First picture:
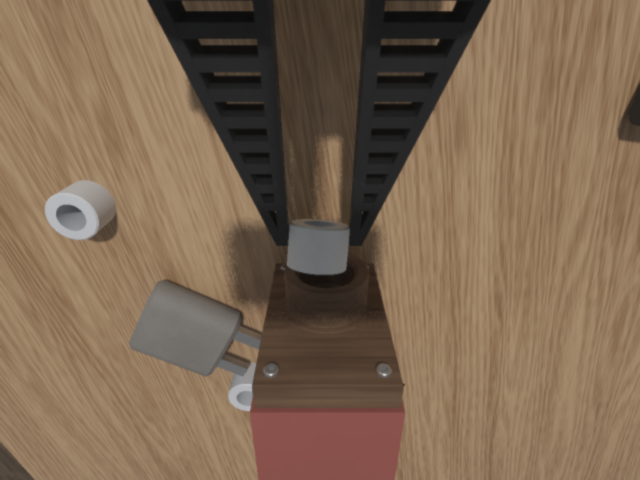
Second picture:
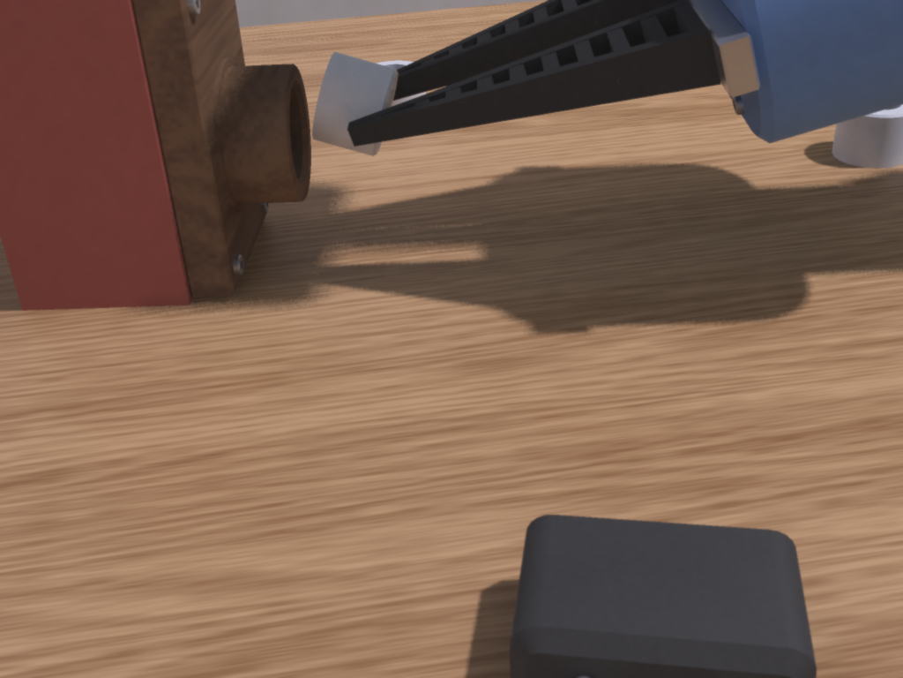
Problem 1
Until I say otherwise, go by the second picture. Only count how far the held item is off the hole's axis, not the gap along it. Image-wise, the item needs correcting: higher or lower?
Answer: Lower
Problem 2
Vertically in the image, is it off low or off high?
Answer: High
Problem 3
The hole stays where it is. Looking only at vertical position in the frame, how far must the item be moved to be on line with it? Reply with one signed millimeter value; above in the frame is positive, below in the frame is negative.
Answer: -9 mm
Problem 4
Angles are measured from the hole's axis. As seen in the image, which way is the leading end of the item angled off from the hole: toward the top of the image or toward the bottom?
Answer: top
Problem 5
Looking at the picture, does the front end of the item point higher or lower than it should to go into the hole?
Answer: higher
